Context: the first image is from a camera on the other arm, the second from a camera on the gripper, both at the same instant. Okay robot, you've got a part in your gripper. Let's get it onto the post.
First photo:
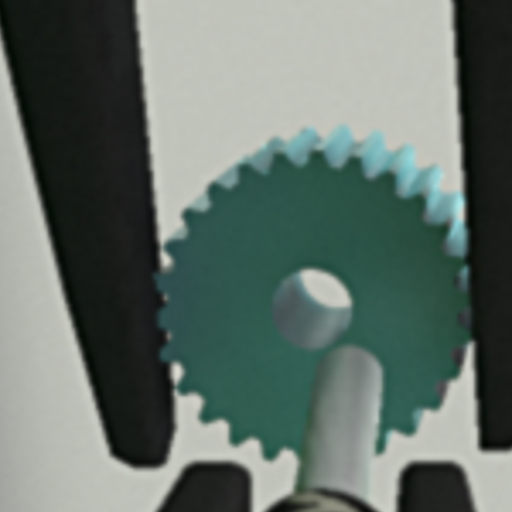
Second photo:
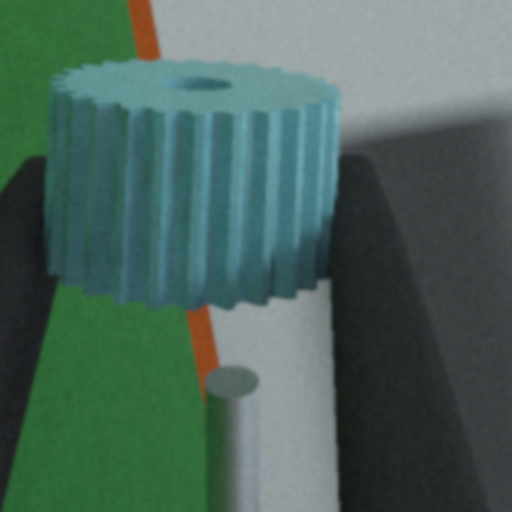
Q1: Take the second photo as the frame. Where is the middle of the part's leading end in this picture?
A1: (188, 259)
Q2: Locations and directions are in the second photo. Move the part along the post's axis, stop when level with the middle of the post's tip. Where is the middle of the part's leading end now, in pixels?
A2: (190, 381)
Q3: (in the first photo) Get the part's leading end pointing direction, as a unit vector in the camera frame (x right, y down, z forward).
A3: [-0.06, 0.09, -0.99]
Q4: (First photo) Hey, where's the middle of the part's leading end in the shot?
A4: (311, 309)
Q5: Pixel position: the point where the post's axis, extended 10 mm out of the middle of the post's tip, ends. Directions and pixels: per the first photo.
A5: (356, 324)
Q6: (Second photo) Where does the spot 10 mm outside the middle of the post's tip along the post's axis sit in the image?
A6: (230, 291)
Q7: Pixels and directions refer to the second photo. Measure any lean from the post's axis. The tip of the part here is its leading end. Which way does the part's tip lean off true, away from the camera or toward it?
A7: Toward
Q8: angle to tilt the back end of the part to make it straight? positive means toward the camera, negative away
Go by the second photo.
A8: +12°
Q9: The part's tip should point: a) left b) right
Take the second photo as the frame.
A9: b
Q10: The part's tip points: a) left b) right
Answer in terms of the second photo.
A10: a
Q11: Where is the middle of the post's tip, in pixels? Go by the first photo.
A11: (348, 377)
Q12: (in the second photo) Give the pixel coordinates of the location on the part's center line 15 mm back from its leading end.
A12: (195, 105)
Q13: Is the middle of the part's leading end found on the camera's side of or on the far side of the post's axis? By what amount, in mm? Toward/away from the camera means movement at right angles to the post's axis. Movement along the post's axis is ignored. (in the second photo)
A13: 0 mm
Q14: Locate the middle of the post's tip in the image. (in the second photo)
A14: (231, 381)
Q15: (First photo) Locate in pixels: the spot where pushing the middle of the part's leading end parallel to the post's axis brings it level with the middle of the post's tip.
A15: (297, 379)
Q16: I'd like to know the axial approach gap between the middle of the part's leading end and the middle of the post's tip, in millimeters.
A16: 13 mm
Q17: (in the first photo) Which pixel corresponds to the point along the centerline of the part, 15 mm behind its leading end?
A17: (334, 275)
